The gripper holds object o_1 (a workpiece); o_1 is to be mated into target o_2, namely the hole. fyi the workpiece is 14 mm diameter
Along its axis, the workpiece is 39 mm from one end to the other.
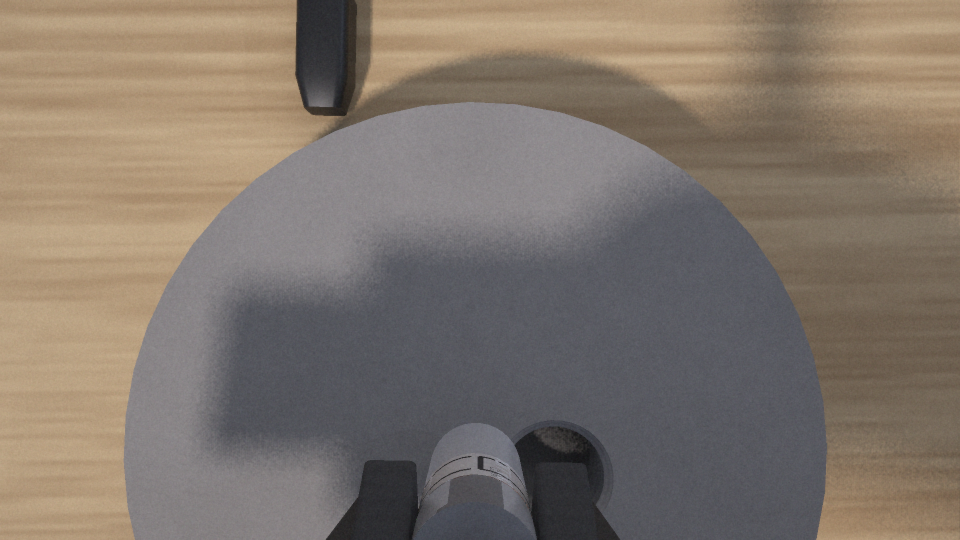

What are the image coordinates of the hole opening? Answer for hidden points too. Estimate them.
(554, 479)

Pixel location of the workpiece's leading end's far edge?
(482, 505)

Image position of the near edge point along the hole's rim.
(545, 429)

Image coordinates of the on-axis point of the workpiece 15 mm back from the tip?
(475, 496)

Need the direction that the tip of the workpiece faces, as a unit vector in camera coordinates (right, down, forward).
[0.00, 0.00, 1.00]

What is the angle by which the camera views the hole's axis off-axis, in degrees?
17

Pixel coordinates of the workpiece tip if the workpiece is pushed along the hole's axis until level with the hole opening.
(475, 453)

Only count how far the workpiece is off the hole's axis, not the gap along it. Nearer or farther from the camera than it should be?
nearer

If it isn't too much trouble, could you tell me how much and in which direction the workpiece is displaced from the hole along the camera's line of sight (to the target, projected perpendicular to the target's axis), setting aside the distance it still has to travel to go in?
6.7 mm toward the camera

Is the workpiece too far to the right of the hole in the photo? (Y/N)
N

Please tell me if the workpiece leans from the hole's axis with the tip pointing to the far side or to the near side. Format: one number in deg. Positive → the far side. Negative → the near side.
0

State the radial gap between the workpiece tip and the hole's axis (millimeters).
13.9
